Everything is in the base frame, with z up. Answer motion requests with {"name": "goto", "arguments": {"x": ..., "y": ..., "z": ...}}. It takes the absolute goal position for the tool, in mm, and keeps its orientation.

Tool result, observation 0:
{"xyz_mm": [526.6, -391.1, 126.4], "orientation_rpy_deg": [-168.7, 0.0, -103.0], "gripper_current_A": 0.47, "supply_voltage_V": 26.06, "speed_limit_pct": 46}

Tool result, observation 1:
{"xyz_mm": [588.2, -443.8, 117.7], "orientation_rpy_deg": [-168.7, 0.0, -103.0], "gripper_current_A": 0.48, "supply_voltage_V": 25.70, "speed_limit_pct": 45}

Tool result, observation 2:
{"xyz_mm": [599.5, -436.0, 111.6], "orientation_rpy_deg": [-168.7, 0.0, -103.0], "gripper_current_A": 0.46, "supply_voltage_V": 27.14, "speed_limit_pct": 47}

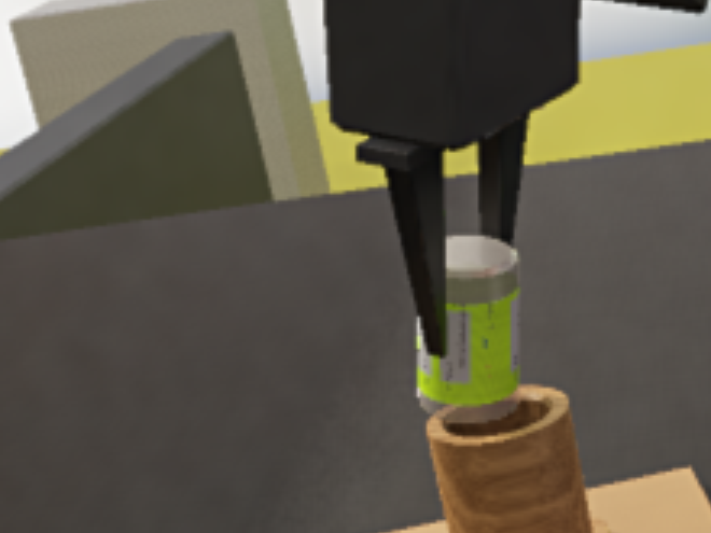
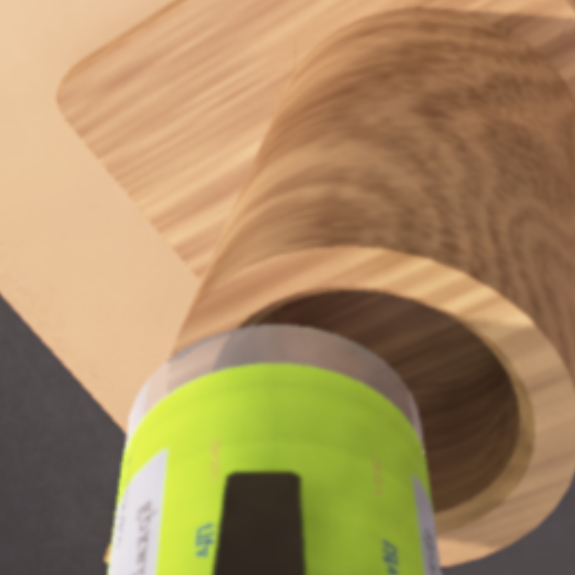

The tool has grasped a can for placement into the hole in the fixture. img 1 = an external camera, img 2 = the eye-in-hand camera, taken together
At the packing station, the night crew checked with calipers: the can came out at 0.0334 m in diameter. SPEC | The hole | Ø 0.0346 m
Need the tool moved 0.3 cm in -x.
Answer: {"name": "goto", "arguments": {"x": 596.5, "y": -436.0, "z": 111.6}}

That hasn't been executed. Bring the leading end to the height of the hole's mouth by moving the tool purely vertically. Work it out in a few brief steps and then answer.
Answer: Now at [599.5, -436.0, 111.6]
Move by [0.0, 0.0, -3.2]
x: 599.5 + 0.0 = 599.5
y: -436.0 + 0.0 = -436.0
z: 111.6 - 3.2 = 108.4
=> {"name": "goto", "arguments": {"x": 599.5, "y": -436.0, "z": 108.4}}

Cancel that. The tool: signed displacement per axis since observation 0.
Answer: [72.9, -44.9, -14.8]
